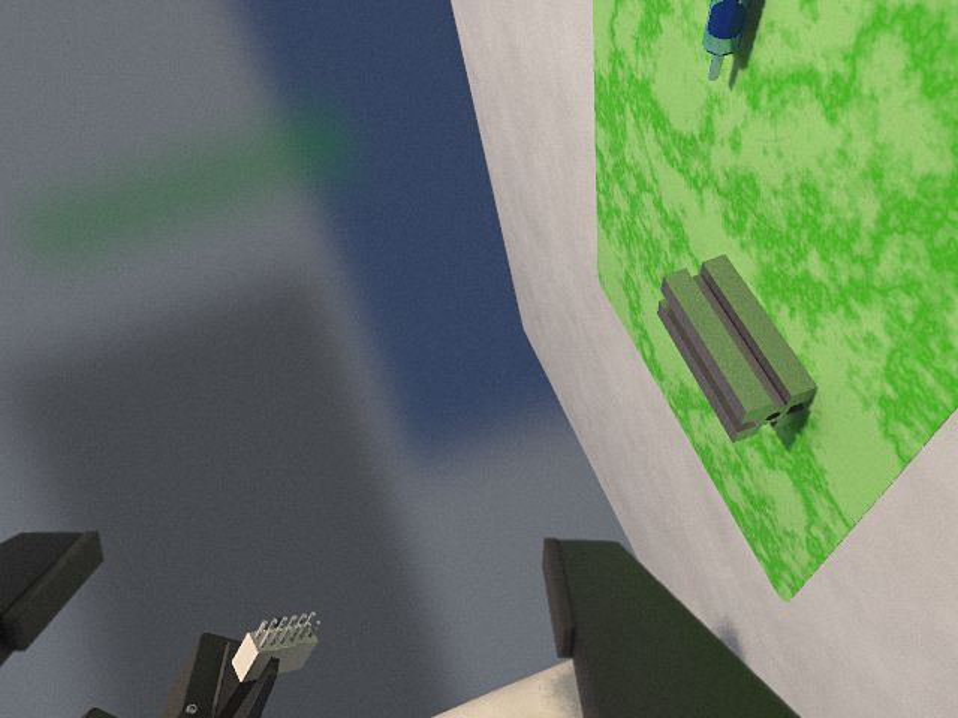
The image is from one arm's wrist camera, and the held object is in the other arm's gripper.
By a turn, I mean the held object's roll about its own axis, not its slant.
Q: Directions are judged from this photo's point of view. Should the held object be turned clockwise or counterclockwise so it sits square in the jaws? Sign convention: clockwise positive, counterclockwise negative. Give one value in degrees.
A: +31
